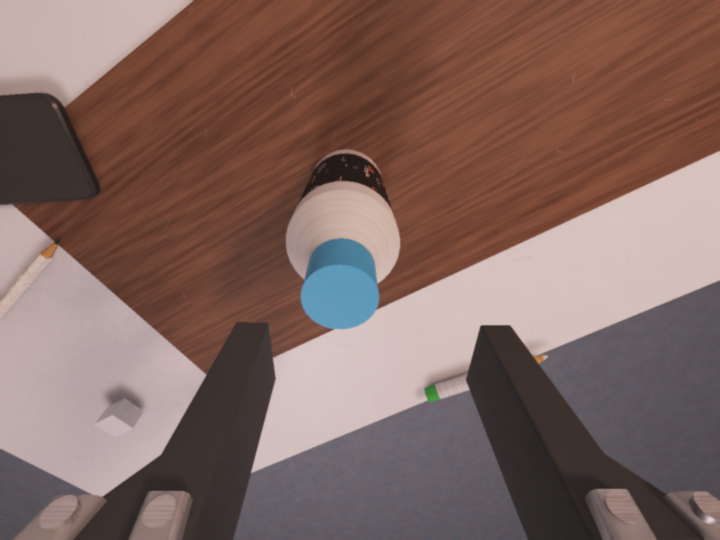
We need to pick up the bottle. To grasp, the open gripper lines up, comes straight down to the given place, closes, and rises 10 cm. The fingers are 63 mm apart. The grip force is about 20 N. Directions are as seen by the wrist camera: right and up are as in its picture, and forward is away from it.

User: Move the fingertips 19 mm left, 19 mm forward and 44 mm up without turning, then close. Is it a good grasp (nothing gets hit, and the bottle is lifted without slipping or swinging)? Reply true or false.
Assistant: false

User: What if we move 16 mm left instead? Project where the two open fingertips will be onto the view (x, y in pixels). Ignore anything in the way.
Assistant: (220, 352) and (421, 354)

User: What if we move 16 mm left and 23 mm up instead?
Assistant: (219, 279) and (420, 282)
